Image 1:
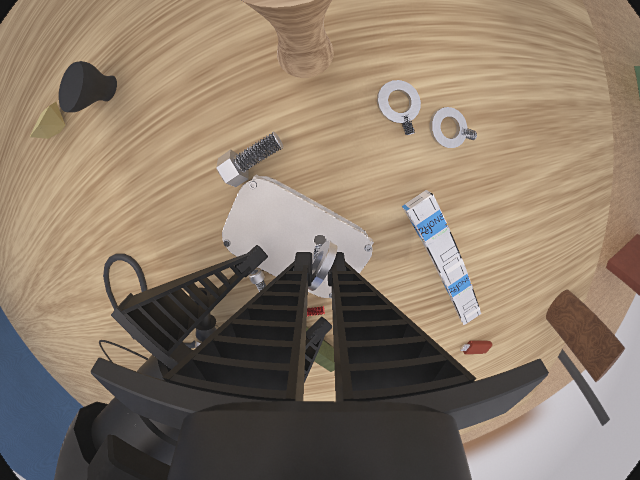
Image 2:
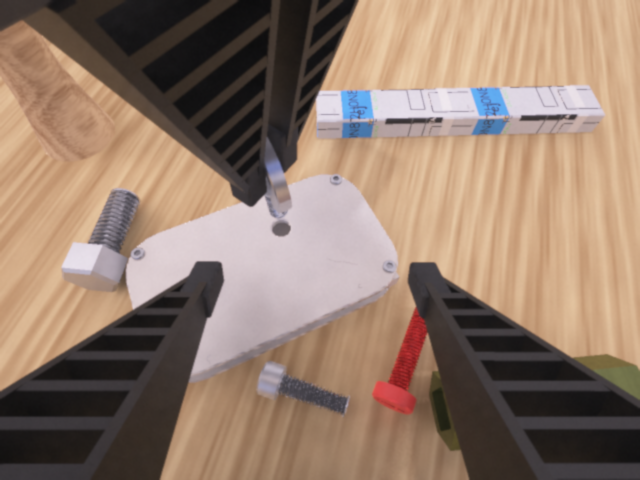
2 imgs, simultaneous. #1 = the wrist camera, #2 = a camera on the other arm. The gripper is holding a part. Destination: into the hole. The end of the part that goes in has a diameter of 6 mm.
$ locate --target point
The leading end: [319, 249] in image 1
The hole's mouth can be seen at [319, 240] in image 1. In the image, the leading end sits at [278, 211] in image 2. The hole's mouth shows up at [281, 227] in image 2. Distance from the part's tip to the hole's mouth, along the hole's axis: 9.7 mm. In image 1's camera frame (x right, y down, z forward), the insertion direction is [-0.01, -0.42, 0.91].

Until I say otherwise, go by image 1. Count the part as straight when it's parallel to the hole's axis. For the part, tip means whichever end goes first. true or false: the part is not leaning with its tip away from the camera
false
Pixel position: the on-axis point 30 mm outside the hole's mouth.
[319, 271]
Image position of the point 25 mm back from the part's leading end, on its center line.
[319, 273]
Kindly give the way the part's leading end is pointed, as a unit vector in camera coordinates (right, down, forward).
[0.00, -0.34, 0.94]
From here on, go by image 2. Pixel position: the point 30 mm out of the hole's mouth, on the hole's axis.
[271, 167]
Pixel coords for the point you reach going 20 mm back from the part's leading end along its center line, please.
[267, 165]
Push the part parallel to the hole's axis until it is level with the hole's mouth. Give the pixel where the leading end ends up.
[281, 227]
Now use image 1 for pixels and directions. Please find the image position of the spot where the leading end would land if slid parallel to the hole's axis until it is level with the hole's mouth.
[320, 241]
